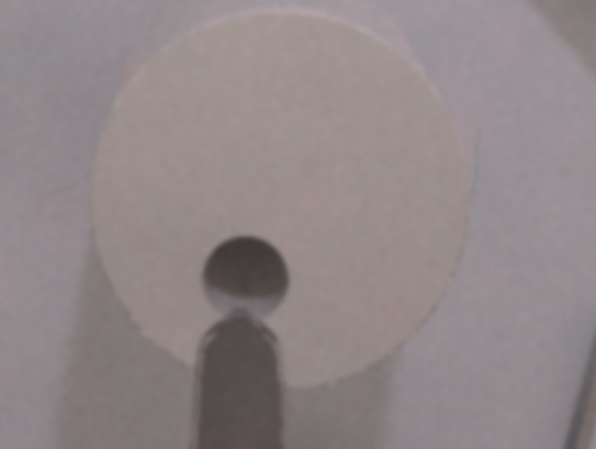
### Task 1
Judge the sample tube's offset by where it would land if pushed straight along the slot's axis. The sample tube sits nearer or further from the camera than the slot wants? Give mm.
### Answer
Further, 2 mm.

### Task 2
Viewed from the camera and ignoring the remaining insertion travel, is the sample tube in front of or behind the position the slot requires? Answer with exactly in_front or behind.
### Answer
behind

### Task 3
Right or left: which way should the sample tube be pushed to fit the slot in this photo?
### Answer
It should be pushed to the right.
